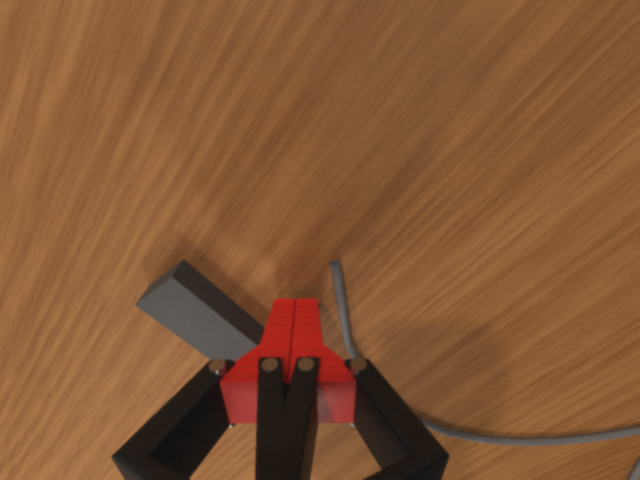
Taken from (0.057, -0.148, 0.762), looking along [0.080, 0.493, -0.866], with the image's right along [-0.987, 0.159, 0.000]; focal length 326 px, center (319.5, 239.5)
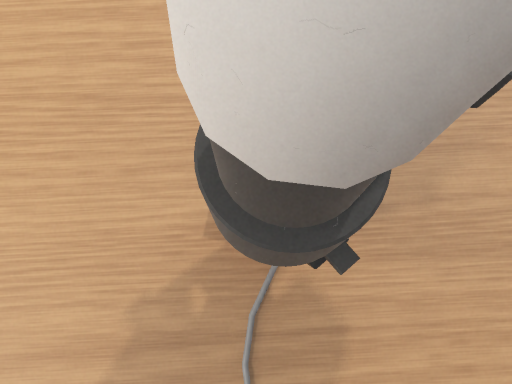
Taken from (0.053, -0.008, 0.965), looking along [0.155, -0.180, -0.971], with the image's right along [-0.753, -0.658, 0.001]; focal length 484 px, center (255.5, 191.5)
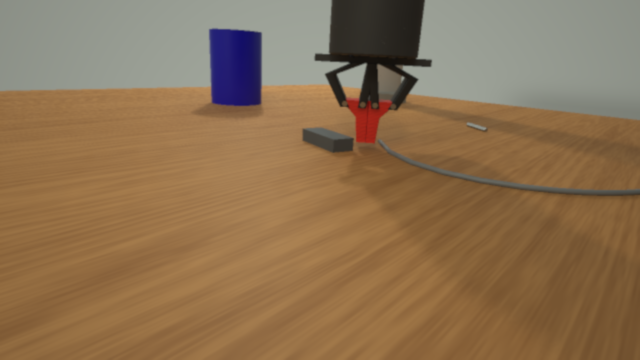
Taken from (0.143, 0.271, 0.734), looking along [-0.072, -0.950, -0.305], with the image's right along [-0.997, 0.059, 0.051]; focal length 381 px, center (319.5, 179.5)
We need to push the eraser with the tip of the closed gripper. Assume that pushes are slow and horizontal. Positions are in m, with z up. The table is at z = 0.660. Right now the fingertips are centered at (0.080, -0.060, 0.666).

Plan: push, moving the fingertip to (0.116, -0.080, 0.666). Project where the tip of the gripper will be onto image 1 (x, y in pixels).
(192, 289)

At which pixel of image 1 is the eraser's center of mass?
(211, 322)

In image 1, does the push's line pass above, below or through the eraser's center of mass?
Above it

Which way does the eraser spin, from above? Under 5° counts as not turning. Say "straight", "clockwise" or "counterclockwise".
counterclockwise
